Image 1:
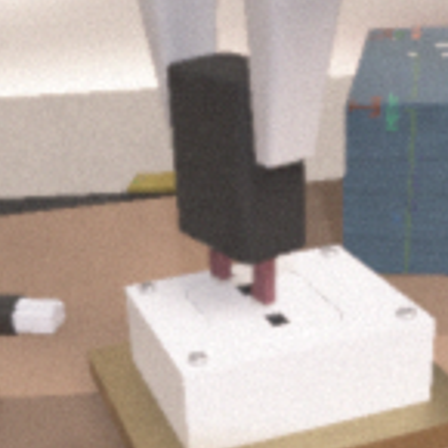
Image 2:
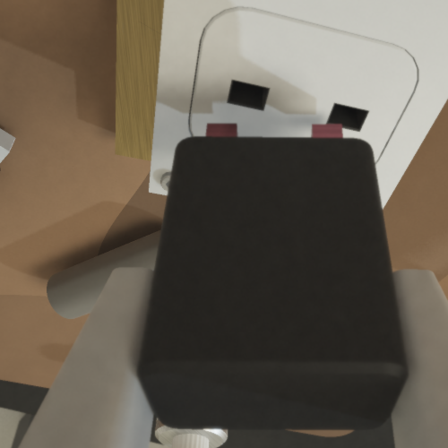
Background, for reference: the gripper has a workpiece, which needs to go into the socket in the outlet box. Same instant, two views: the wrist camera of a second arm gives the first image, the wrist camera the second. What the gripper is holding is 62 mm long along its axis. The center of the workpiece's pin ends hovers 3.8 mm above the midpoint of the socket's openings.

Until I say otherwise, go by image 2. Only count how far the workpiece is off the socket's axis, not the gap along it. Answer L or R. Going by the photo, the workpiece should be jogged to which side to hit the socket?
R

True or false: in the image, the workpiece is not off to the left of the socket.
False

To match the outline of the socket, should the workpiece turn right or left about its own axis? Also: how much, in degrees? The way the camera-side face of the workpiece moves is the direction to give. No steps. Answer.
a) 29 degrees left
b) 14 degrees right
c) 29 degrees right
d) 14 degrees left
b

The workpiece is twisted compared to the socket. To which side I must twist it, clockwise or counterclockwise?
Clockwise

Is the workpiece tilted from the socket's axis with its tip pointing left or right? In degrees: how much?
0 degrees

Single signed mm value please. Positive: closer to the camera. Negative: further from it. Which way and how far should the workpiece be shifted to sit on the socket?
3
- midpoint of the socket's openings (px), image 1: (261, 303)
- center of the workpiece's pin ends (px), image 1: (242, 288)
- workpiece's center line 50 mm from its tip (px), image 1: (234, 114)
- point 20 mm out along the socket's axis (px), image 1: (259, 238)
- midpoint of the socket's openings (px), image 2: (298, 106)
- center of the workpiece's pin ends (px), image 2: (274, 130)
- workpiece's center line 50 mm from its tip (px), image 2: (273, 330)
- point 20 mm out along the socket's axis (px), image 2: (301, 170)
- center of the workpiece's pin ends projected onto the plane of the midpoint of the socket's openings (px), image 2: (274, 118)
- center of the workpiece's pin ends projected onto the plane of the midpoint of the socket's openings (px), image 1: (242, 301)

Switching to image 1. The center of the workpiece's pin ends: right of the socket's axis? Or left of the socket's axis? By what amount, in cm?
left, 0.5 cm
